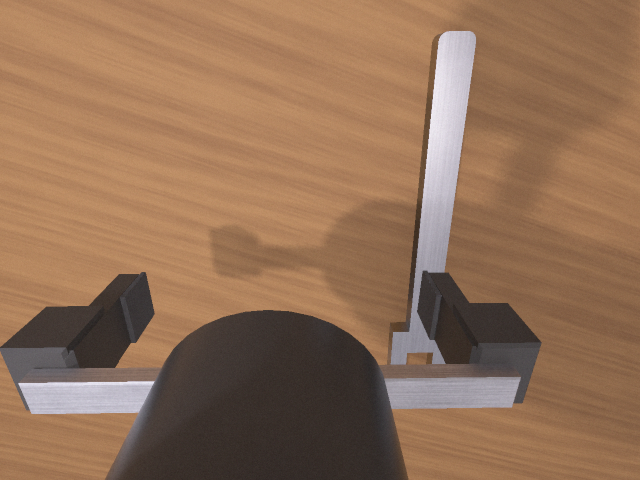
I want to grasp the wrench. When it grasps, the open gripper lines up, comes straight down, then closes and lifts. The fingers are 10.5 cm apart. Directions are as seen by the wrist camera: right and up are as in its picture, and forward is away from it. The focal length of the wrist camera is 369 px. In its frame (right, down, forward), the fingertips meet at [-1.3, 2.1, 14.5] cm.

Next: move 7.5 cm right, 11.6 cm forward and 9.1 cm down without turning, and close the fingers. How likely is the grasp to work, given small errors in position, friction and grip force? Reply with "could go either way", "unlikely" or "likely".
unlikely

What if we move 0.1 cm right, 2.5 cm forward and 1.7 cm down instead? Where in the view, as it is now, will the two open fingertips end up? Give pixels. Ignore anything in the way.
[177, 322] and [406, 320]

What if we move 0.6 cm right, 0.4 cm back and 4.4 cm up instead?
[162, 177] and [438, 177]

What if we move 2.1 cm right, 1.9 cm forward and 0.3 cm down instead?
[218, 294] and [454, 292]
